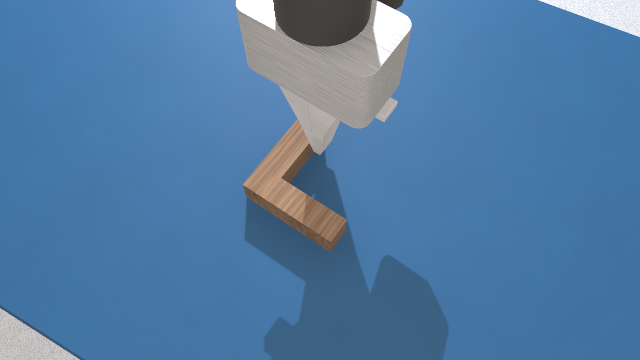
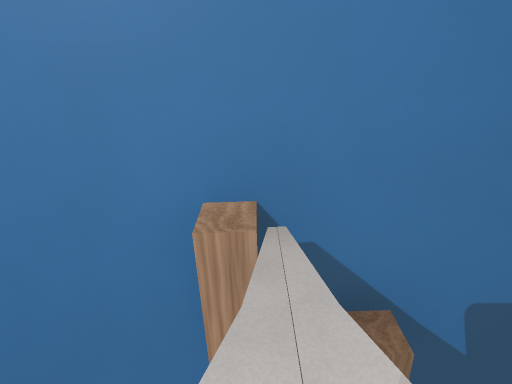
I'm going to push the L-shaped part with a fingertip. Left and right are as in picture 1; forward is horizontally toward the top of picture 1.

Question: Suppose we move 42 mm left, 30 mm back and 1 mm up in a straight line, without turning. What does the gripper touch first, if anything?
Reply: The L-shaped part
